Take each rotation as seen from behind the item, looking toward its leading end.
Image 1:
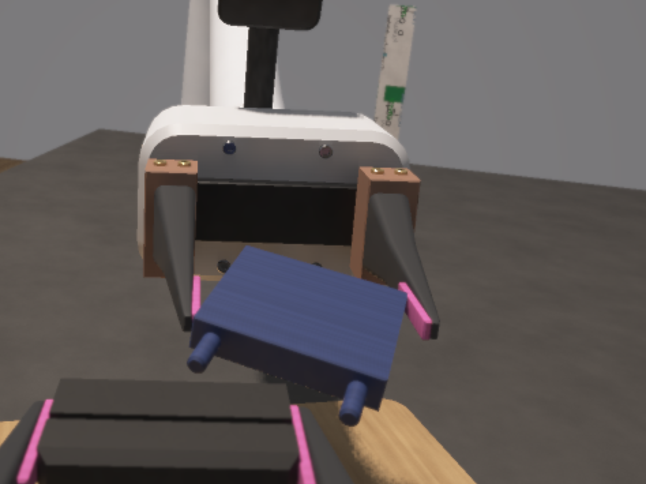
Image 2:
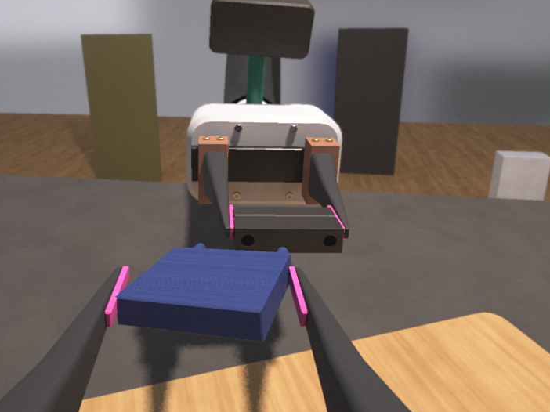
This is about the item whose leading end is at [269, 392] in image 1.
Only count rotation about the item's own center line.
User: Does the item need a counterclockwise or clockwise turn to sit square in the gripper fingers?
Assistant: clockwise
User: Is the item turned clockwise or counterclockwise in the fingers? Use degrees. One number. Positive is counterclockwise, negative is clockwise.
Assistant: 6
